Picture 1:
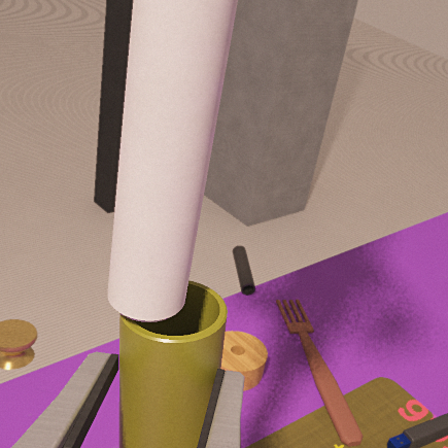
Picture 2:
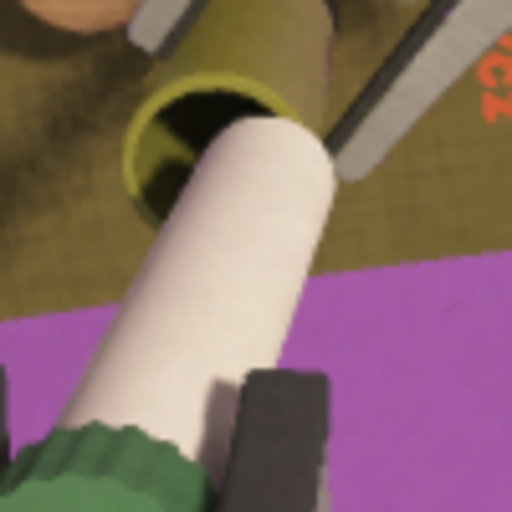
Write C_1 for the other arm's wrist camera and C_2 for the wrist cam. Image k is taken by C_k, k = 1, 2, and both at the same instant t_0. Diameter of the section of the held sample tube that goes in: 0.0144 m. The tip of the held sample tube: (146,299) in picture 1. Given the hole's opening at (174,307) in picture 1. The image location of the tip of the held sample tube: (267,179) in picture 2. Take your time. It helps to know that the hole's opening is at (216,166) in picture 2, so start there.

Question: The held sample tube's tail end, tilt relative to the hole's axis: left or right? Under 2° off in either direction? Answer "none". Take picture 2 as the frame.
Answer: left

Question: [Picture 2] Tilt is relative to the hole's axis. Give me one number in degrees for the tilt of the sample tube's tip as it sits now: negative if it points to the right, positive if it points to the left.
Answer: -3.7°

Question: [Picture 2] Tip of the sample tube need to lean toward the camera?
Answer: Yes

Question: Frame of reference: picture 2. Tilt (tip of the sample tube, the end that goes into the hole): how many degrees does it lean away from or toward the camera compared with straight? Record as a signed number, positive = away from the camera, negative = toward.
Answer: 4.0°

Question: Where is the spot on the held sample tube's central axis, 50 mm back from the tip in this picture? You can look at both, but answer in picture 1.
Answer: (180,45)

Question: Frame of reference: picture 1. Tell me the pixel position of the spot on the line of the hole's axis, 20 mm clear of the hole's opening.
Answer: (180,220)

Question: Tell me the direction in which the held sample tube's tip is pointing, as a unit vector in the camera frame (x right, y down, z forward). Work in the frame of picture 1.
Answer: [-0.26, 0.80, 0.54]

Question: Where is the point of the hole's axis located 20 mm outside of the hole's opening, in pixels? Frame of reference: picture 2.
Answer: (197,233)

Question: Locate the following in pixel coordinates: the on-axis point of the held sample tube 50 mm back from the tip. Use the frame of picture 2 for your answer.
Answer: (199,331)

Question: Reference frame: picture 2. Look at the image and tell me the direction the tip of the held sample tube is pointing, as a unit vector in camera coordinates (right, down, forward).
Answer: [0.03, -0.49, 0.87]

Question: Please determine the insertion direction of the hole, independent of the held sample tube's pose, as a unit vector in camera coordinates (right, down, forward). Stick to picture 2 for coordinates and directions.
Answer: [-0.01, -0.56, 0.83]

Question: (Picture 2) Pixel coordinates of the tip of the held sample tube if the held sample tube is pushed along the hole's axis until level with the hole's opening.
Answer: (269,169)

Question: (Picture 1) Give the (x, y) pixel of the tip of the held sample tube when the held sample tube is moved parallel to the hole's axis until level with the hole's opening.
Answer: (146,312)
